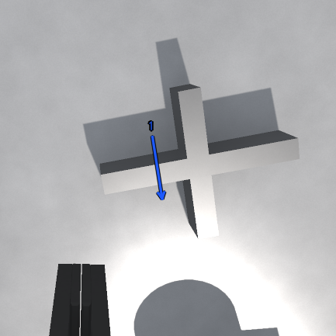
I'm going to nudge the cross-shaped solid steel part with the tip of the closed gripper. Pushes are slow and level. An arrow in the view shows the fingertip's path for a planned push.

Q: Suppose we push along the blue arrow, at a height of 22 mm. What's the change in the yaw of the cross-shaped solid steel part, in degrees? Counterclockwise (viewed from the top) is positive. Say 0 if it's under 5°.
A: 33
